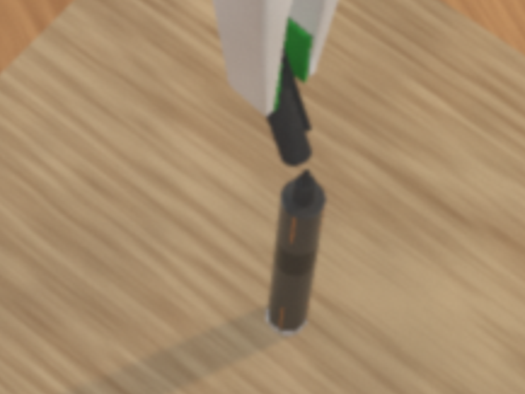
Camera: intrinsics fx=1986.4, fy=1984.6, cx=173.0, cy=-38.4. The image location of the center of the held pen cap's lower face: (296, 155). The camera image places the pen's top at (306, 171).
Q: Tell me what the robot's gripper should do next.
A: Tilt the held pen cap's rear end 19.2 deg right and 17.0 deg towards the camera, pivoting on its bottom. Shift the held pen cap 3.9 mm right and 3.0 mm towards the camera. Then push it straight on.

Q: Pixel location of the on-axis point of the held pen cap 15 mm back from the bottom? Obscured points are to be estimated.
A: (285, 122)

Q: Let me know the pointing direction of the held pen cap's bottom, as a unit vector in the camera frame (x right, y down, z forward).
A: [0.28, 0.76, 0.59]

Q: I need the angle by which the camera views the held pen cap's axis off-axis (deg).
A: 47.3

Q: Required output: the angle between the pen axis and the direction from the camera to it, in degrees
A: 26.5

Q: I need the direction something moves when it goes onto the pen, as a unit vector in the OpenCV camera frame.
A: [0.00, 0.53, 0.85]

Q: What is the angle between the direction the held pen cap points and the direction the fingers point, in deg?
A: 25.4

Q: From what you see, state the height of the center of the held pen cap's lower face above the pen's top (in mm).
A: 4.6

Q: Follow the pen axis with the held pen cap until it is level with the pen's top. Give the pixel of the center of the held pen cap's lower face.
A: (295, 161)
